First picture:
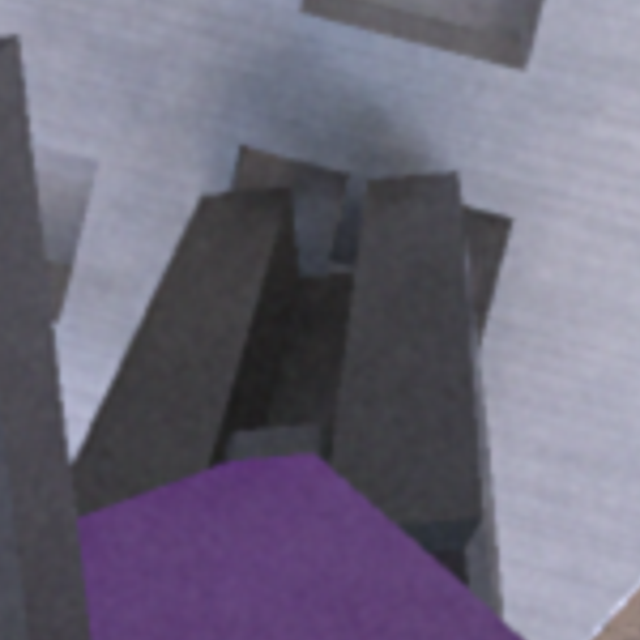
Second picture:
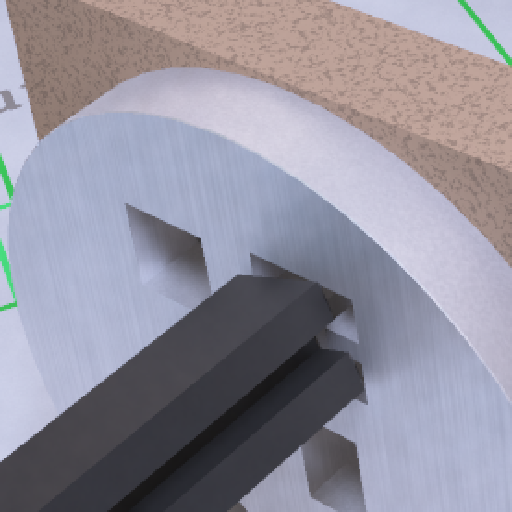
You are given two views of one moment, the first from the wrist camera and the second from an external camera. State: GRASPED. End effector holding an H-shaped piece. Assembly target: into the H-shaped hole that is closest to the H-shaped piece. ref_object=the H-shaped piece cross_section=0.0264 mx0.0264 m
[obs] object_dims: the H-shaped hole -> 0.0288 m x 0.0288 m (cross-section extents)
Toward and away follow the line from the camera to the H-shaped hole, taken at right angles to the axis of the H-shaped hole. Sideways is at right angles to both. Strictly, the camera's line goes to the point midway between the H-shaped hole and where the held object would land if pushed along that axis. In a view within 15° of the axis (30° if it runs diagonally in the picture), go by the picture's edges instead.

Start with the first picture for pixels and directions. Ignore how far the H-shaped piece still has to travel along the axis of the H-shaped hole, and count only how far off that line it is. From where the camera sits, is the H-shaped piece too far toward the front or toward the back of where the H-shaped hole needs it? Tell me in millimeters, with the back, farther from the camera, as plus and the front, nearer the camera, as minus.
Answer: -0.9 mm

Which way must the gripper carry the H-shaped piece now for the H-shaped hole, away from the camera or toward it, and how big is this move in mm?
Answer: Away from the camera, 0.9 mm.

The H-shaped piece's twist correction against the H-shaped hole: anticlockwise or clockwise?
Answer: The twist correction is clockwise.

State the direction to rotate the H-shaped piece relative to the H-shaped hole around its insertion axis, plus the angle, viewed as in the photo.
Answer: clockwise, 21°
